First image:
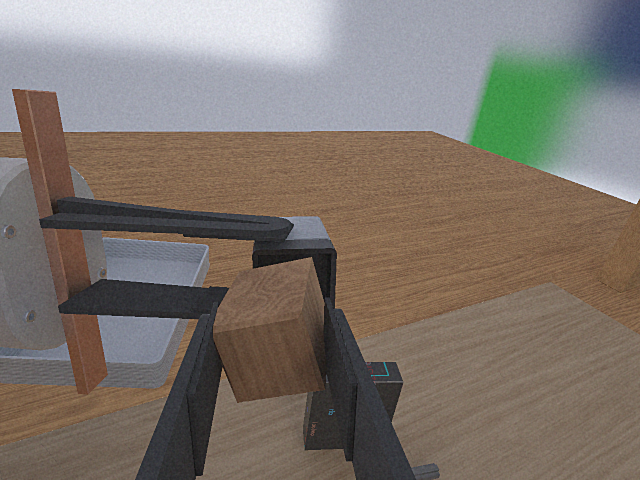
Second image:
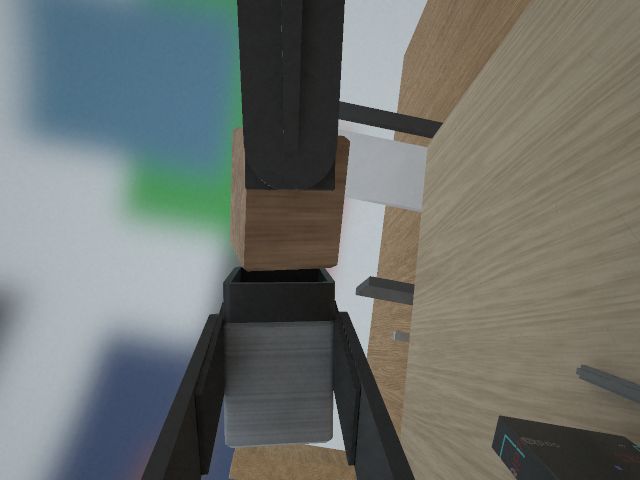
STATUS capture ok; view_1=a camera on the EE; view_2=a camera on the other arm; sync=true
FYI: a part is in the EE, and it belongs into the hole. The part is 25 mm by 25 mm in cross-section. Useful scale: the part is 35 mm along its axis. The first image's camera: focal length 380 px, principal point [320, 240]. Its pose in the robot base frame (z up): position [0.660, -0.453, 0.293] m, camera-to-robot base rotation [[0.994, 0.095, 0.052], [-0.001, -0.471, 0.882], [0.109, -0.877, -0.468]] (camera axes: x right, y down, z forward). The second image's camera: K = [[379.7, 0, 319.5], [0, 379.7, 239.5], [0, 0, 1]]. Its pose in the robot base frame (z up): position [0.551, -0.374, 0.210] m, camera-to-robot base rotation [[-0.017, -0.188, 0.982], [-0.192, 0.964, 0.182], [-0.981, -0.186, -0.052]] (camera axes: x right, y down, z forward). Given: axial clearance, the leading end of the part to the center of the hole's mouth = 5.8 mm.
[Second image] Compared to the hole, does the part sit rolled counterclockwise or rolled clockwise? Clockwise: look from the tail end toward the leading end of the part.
counterclockwise
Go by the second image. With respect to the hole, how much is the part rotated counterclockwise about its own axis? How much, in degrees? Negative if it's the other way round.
15
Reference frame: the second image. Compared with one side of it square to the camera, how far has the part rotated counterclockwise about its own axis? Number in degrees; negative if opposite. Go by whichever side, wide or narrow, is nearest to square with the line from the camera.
16
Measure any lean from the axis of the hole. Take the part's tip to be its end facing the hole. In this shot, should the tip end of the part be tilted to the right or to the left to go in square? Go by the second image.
It should be tilted to the right.
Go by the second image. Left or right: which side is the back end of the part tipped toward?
Right
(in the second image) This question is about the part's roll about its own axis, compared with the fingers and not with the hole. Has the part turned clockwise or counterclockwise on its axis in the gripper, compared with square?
counterclockwise
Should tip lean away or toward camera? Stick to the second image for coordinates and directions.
toward
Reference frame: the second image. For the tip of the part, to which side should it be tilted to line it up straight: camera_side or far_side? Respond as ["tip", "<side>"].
["tip", "camera_side"]
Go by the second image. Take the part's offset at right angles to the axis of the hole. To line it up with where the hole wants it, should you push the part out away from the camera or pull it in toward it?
Push out
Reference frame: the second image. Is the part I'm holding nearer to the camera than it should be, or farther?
It's nearer than it should be.
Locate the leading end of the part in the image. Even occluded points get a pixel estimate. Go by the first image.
[285, 295]
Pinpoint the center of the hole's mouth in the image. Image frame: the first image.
[295, 287]
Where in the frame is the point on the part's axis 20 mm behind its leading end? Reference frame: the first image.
[276, 329]
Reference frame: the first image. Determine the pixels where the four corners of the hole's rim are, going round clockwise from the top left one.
[257, 255], [331, 253], [329, 317], [259, 320]
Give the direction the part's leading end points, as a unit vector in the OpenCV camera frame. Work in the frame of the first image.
[0.06, -0.36, 0.93]
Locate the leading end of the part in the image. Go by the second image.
[280, 256]
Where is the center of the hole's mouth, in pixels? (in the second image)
[279, 273]
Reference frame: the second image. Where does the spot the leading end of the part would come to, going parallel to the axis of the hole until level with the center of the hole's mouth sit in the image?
[280, 276]
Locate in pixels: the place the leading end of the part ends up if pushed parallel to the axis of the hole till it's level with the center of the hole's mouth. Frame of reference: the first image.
[285, 288]
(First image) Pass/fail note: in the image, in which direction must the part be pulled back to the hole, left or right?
Right
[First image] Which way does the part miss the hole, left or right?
left
